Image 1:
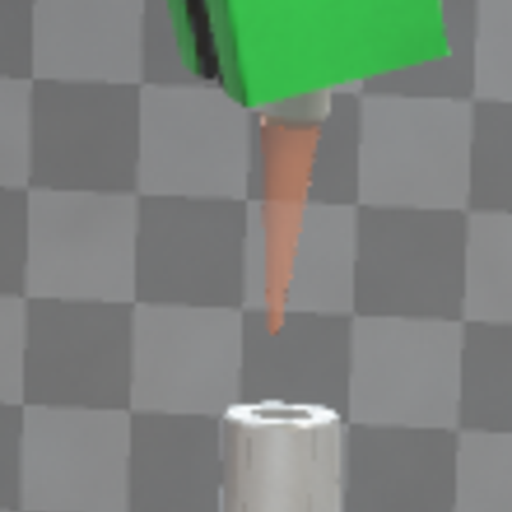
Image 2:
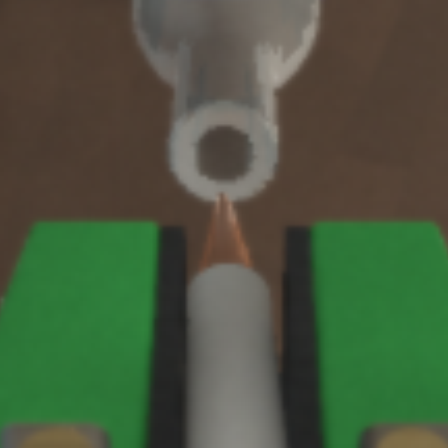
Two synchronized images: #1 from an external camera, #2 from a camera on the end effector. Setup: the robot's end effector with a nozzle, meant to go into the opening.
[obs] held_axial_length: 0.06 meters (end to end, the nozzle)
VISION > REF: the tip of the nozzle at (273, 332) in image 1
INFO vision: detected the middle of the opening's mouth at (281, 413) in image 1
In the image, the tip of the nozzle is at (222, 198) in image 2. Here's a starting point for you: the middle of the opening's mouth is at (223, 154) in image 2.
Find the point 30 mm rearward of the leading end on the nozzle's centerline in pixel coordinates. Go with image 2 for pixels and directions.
(231, 362)
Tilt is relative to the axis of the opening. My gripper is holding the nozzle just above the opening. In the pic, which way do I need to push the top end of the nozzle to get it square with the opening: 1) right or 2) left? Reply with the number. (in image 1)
2
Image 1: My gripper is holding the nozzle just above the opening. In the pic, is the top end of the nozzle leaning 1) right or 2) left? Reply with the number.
1
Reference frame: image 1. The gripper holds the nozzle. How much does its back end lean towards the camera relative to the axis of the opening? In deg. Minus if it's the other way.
+1
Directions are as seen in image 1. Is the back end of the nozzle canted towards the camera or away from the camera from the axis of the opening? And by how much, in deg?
Towards, 1°
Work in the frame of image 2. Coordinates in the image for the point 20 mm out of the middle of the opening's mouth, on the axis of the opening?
(221, 250)
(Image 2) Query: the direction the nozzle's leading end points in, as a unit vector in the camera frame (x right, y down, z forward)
[-0.03, -0.29, 0.96]
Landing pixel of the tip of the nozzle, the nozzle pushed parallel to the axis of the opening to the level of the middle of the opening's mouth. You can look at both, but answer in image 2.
(223, 164)
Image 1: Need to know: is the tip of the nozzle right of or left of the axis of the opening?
Left
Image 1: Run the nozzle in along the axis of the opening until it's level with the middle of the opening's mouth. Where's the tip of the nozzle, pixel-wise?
(270, 413)
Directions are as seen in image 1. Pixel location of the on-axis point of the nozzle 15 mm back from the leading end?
(286, 173)
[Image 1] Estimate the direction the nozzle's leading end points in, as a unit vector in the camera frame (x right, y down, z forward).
[-0.06, 0.97, 0.25]
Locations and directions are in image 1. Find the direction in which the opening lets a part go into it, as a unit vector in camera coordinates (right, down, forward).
[-0.02, 0.97, 0.23]
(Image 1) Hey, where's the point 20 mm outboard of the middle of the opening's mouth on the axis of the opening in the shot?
(289, 201)
